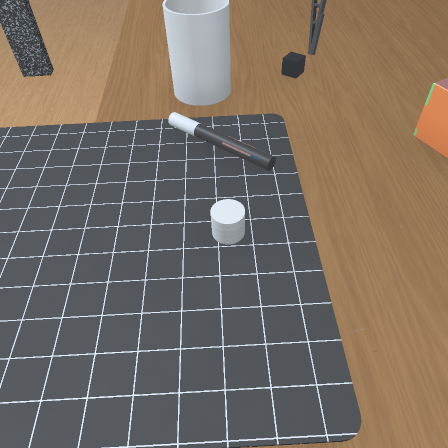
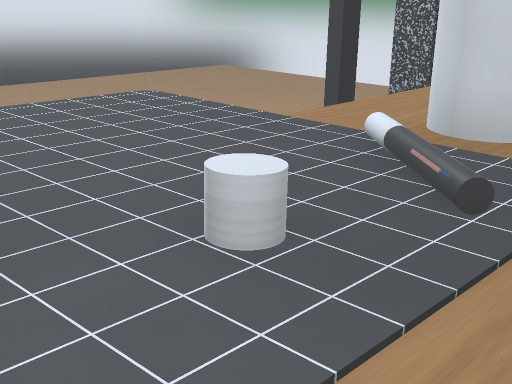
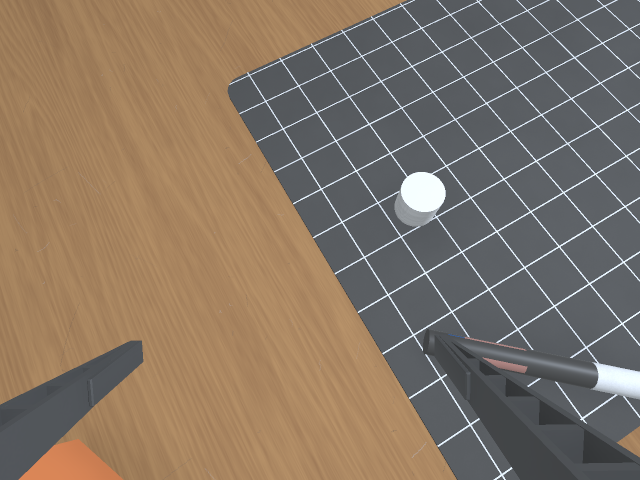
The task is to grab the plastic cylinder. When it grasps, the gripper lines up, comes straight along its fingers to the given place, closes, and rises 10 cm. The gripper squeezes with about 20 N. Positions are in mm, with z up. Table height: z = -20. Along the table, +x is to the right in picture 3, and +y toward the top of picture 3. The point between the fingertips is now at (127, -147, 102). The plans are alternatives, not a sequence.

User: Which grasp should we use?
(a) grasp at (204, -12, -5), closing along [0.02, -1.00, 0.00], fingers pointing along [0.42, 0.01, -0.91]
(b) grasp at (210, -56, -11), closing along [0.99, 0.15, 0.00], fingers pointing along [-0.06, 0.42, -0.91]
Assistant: (a)
